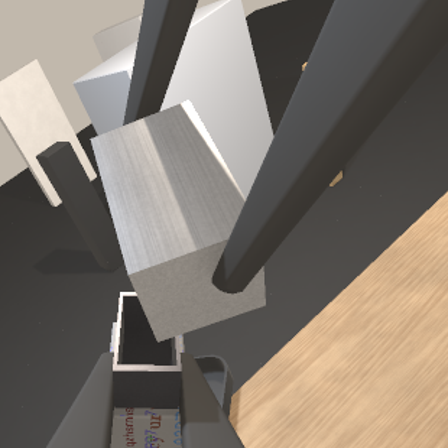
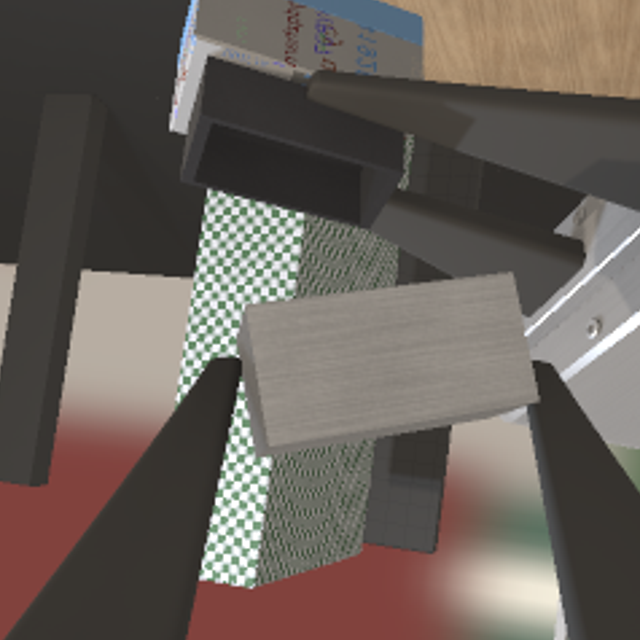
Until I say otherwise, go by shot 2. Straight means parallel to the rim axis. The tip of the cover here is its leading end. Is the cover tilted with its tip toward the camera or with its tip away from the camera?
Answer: It's tilted 20° with its tip toward the camera.

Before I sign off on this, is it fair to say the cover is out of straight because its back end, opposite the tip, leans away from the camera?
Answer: Yes

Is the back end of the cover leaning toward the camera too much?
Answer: No

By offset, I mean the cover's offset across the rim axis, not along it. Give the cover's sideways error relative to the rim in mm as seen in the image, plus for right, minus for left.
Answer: +15 mm

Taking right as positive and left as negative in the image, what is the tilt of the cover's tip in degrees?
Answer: -12°

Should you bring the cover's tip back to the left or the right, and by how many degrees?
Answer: The right, 12°

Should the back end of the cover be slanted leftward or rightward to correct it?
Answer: It should be slanted leftward.

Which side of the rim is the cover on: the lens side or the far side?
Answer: the lens side

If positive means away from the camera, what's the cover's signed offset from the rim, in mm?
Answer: -4 mm
